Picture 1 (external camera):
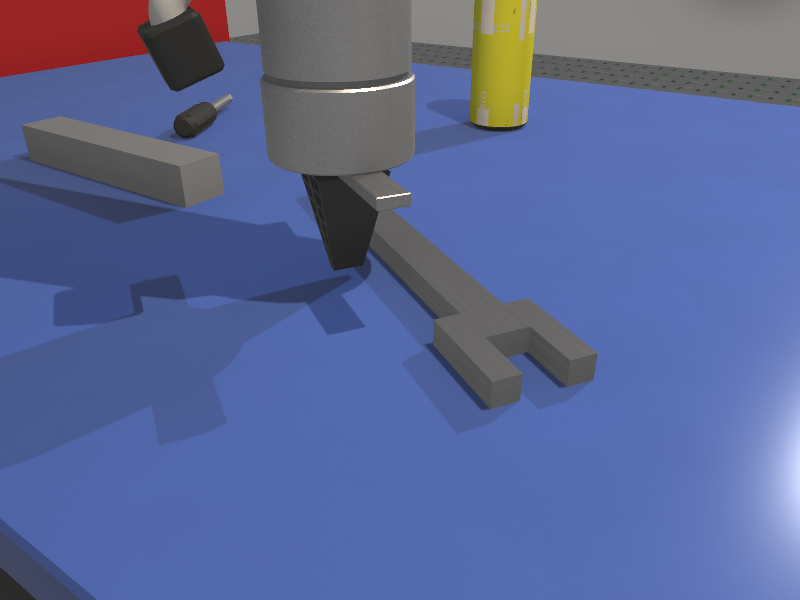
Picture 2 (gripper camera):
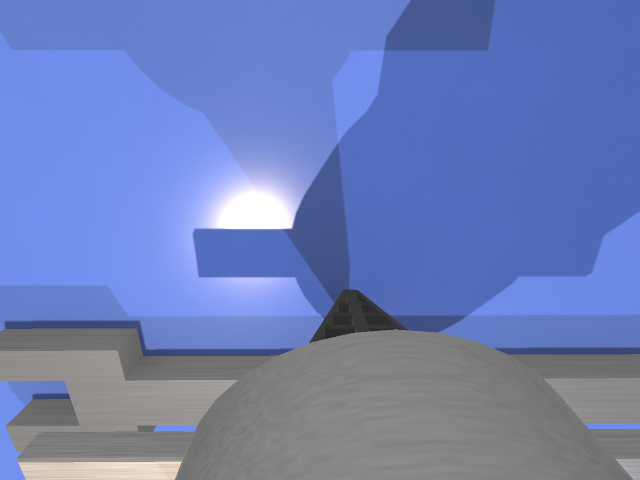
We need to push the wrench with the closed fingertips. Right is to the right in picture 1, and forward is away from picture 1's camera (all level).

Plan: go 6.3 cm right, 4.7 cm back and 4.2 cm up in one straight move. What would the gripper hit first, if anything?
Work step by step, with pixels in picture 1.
Path of the gripper's tip: (347, 266) to (479, 225)
Height above the table: 0.5 cm to 4.7 cm
Nothing is in the way.
Answer: Nothing
